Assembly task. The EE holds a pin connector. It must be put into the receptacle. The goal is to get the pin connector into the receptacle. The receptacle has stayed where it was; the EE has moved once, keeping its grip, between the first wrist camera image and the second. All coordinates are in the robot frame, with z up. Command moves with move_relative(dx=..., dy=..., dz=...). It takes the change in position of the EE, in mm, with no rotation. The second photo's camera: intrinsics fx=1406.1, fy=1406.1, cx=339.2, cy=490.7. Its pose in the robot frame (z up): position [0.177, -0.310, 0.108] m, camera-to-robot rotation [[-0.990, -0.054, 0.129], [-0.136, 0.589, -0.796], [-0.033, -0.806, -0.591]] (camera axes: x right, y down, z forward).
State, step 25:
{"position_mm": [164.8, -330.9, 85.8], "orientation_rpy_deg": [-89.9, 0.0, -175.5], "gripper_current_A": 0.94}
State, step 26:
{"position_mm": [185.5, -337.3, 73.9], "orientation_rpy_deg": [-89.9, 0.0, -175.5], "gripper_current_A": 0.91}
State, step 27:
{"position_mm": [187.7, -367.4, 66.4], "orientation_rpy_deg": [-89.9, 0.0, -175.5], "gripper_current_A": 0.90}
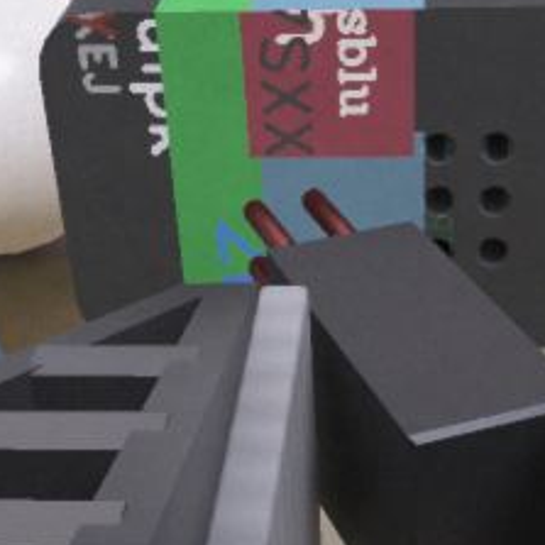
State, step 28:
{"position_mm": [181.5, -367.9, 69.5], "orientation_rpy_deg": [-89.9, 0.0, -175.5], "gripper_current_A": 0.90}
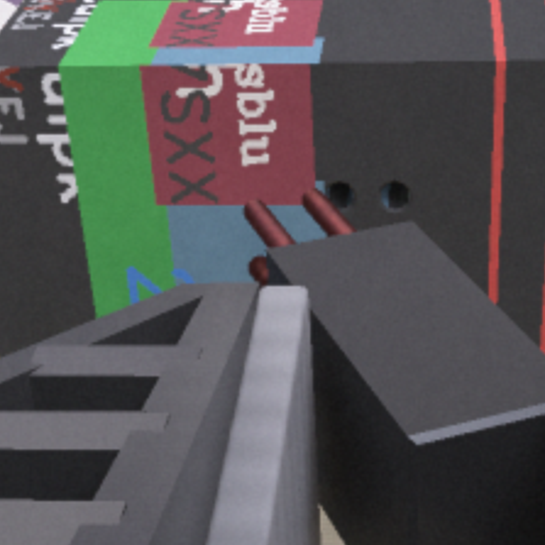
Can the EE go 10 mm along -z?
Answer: move_relative(dx=0.0, dy=0.0, dz=-10.0)
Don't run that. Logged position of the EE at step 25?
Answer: [164.8, -330.9, 85.8]
